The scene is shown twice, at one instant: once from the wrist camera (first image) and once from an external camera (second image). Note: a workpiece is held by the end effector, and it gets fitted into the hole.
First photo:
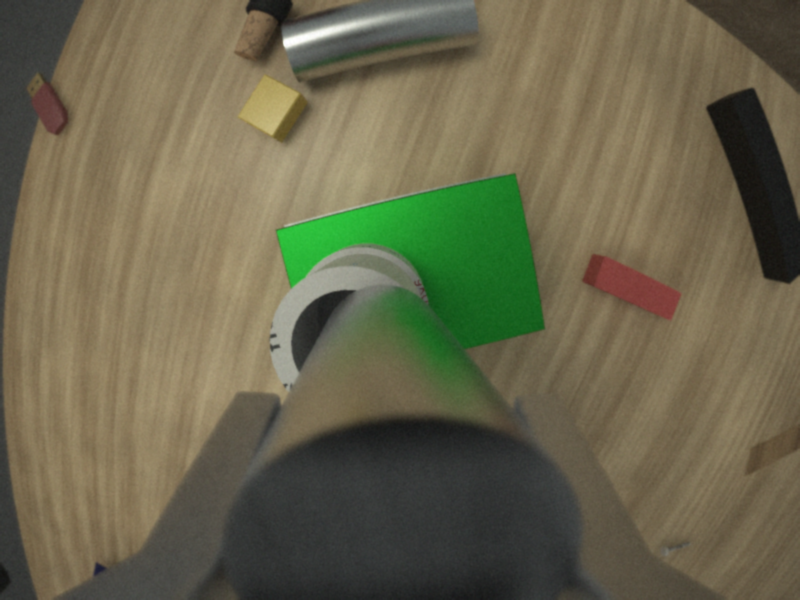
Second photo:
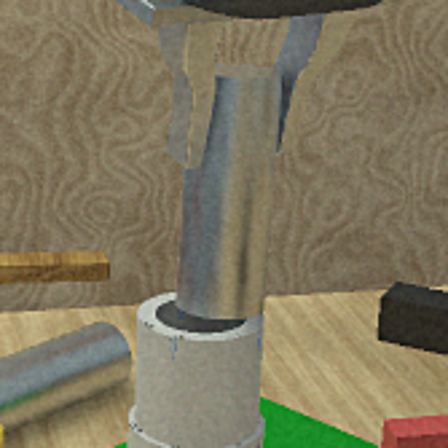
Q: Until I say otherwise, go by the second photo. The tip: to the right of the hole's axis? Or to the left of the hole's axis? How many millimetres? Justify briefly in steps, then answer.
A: Tip at (219, 304), hole at (200, 314)
Gap along the axis ≈ 1.2 mm
Pushed straight in, it lands at (219, 308)
Its miss has a component of 18.1 px to the right
Scale that way ≈ 3.17 px/mm
Offset = 18.1 / 3.17 = 5.7 mm
=> 5.7 mm right
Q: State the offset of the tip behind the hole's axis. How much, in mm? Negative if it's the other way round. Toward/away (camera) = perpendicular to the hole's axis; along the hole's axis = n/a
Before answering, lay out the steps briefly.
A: The second photo: tip at (219, 304), hole at (200, 314)
The first photo: tip at (383, 343), hole at (348, 348)
Let g be the gap along the axis, d the offset away from the second photo's camera, and s the offset to the right in the second photo
s ≈ 5.7 mm
In the second photo it looks 3.5 mm out along the axis: 0.92 g + 0.39 d = 3.5
In the first photo it looks -3.9 mm out along the axis: 0.31 g - 0.91 d + 0.25 s = -3.9
Solving: g = 1.2 mm, d = 6.2 mm
=> 6.2
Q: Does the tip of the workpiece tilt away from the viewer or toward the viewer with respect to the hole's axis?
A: toward
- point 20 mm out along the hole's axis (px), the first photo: (337, 378)
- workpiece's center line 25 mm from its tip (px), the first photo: (386, 377)
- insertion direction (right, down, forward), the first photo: [0.01, -0.18, 0.98]
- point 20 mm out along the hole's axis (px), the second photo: (203, 255)
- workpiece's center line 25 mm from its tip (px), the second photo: (224, 229)
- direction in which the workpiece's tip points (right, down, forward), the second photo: [-0.04, 0.96, 0.28]
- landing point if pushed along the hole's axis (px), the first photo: (383, 342)
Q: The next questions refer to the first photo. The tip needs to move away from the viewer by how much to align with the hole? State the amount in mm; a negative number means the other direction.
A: 3.6
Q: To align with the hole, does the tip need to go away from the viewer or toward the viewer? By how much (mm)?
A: 3.6 mm away
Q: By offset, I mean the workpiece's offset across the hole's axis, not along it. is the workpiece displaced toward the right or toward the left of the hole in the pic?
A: toward the right
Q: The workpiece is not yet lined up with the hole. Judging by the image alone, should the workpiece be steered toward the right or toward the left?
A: Toward the left
